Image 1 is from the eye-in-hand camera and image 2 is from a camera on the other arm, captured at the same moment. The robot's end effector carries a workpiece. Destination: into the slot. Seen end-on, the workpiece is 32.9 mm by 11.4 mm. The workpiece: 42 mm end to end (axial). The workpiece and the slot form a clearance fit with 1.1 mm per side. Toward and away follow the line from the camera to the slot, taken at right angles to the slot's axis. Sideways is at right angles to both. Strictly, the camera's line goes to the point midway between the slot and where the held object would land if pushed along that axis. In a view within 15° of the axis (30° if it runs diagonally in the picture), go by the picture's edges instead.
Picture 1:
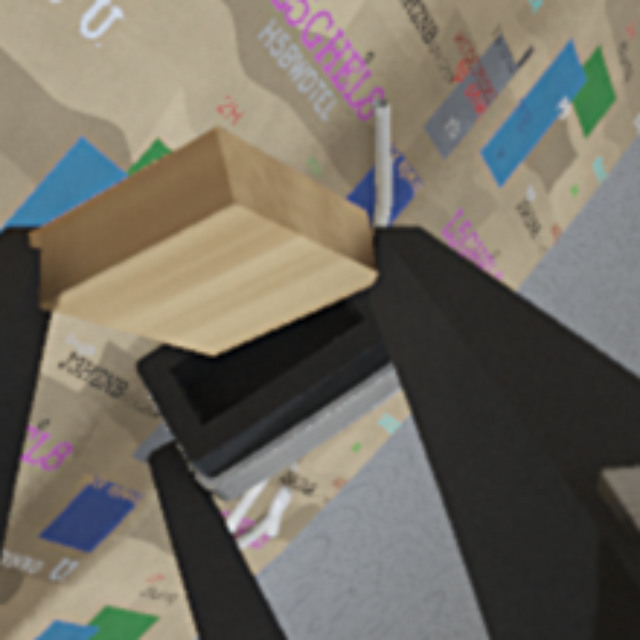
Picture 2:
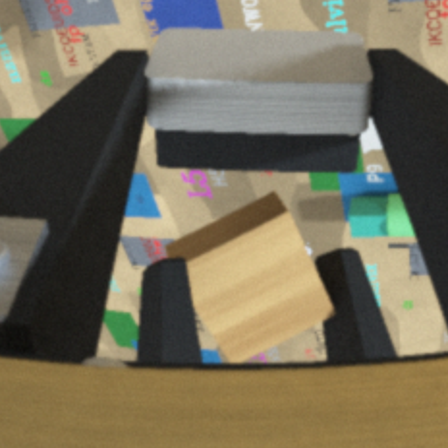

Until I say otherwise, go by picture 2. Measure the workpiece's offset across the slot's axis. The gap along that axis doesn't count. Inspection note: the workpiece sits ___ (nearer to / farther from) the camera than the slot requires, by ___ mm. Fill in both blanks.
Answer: Nearer to, 4.3 mm

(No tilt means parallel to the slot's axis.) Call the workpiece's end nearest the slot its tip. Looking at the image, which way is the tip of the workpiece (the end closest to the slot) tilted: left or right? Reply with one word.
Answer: left

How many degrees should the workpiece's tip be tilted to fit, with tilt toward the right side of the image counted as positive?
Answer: 21.6°

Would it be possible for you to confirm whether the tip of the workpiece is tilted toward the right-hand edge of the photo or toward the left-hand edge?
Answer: It is tilted toward the left-hand edge.

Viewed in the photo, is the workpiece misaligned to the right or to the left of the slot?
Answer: Left

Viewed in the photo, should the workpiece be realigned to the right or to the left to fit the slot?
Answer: Right

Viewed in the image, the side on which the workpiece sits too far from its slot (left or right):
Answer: Left
